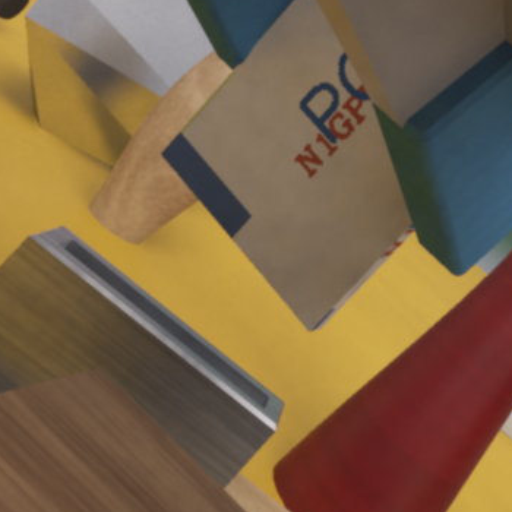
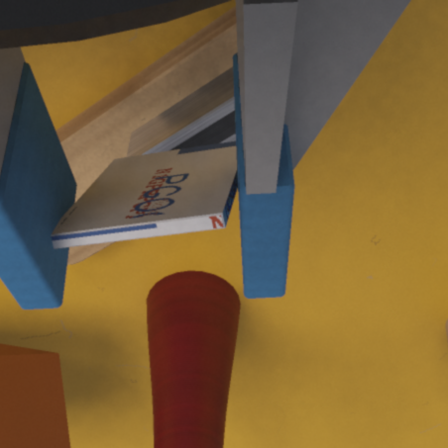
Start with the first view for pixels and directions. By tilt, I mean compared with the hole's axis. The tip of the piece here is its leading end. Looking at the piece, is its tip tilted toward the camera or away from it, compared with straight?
away

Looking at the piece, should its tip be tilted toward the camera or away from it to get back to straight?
toward

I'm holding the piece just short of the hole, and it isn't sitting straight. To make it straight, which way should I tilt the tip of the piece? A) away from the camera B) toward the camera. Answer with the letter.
B

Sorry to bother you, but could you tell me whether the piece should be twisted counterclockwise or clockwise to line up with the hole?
Counterclockwise

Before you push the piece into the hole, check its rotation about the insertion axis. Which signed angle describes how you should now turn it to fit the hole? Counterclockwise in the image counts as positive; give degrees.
+22°

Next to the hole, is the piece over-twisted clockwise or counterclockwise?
clockwise

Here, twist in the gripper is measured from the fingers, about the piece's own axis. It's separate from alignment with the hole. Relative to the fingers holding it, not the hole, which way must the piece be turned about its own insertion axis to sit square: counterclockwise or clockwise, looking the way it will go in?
Clockwise

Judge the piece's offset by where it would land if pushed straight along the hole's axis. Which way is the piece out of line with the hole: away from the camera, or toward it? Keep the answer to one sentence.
It is out of line toward the camera.

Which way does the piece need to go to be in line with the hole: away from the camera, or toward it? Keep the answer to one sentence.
It needs to go away from the camera.
